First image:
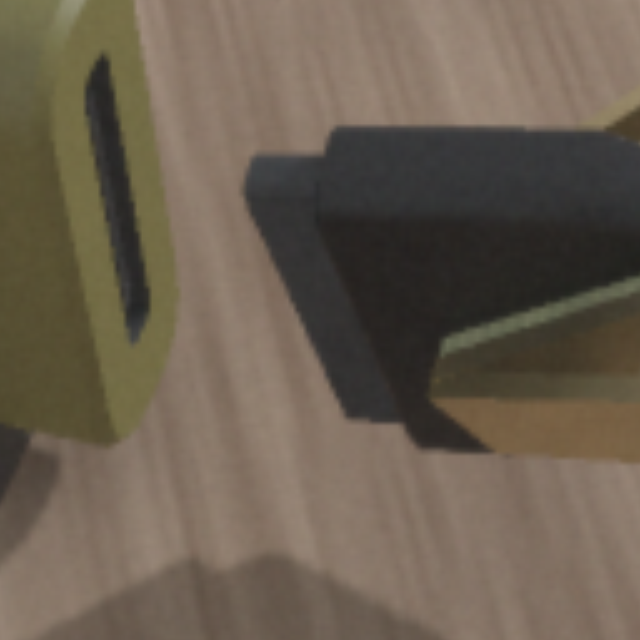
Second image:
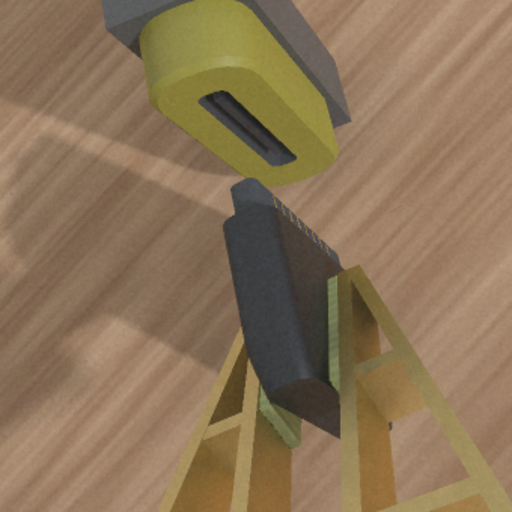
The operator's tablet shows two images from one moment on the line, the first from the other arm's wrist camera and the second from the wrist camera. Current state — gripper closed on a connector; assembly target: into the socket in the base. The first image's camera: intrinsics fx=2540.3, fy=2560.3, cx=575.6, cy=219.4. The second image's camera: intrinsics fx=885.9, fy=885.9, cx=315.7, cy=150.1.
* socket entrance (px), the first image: [119, 207]
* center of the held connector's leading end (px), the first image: [303, 294]
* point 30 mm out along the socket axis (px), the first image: [476, 284]
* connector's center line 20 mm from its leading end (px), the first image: [538, 301]
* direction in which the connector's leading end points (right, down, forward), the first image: [-0.97, -0.02, 0.25]
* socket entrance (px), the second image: [252, 132]
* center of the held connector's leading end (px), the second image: [288, 224]
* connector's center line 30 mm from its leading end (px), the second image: [329, 392]
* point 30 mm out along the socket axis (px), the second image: [290, 303]
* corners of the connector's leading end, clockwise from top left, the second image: [226, 186], [252, 174], [340, 256], [317, 266]
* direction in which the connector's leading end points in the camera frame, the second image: [-0.22, -0.77, 0.60]
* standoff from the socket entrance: 0.0150 m
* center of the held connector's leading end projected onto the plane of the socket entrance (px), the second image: [269, 145]
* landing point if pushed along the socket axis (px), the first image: [130, 256]
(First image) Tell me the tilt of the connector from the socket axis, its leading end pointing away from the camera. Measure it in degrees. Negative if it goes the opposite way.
7.1
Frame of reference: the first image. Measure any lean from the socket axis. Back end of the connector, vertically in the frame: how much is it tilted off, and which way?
10.0°, up
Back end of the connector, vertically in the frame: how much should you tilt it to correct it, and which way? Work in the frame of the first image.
10.0°, down
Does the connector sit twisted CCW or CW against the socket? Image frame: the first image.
It sits twisted 3.7° CCW.
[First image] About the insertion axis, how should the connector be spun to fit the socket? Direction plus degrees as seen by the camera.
CW 3.7°
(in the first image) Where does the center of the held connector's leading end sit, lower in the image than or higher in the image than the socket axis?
lower
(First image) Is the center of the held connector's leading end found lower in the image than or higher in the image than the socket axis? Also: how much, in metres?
lower, 0.0037 m
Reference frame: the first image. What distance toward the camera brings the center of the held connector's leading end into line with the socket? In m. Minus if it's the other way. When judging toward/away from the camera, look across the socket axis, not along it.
0.0058
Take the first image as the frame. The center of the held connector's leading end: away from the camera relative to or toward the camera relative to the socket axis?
away
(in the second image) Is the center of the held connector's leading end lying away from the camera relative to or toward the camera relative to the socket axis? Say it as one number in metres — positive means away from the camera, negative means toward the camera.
0.0065
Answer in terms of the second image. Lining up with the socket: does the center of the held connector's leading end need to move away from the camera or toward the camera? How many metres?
toward, 0.0065 m
